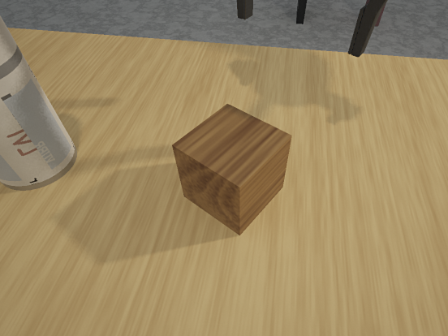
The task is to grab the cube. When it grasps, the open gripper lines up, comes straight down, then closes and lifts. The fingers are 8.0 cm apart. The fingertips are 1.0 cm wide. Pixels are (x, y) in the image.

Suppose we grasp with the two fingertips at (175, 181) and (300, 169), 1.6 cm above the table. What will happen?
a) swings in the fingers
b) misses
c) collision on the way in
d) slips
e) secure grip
e
